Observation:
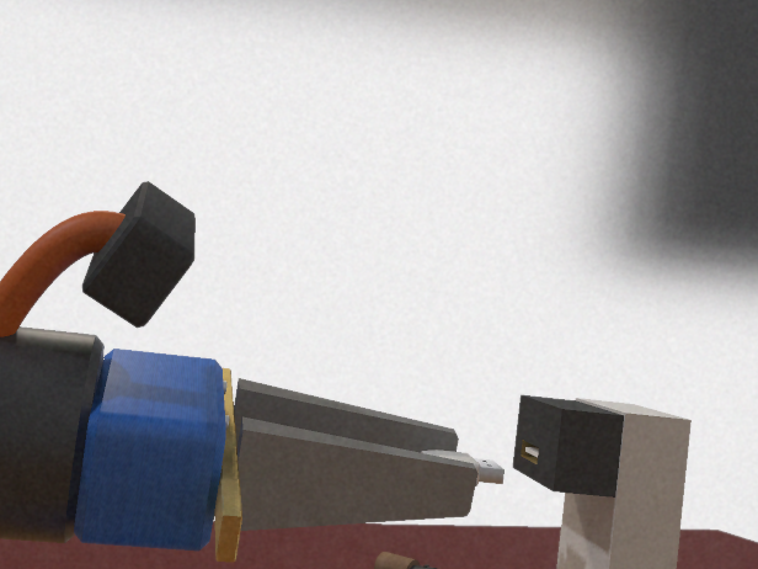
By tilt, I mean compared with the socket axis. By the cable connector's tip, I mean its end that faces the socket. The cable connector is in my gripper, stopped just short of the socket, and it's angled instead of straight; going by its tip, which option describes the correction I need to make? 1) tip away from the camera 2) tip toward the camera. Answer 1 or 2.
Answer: 1

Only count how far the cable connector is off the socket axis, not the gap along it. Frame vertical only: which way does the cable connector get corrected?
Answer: Toward the top

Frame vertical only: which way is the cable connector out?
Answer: Toward the bottom

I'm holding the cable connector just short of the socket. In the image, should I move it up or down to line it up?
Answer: up
